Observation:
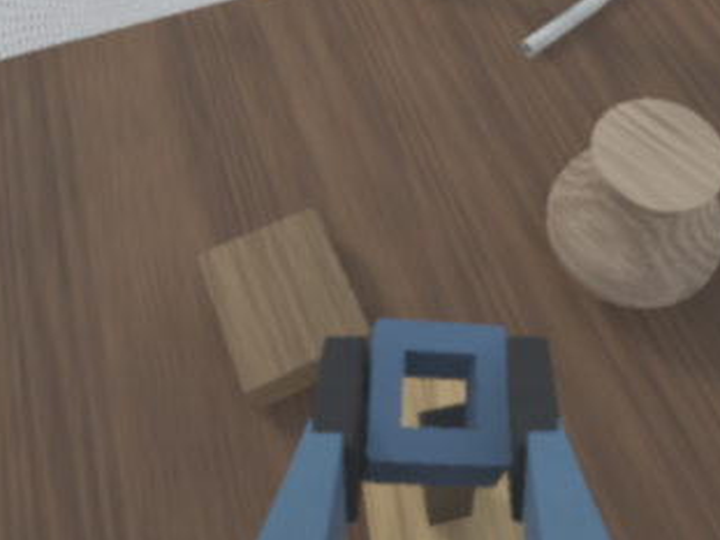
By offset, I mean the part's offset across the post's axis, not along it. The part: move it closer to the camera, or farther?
Farther
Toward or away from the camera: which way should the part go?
Away from the camera
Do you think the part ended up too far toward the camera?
Yes
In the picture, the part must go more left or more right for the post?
More right
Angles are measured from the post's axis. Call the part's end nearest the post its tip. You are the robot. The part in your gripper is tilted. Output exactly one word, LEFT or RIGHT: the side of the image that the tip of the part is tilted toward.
LEFT
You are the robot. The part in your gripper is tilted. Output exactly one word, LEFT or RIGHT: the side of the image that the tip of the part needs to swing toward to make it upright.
RIGHT
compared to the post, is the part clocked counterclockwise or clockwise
clockwise
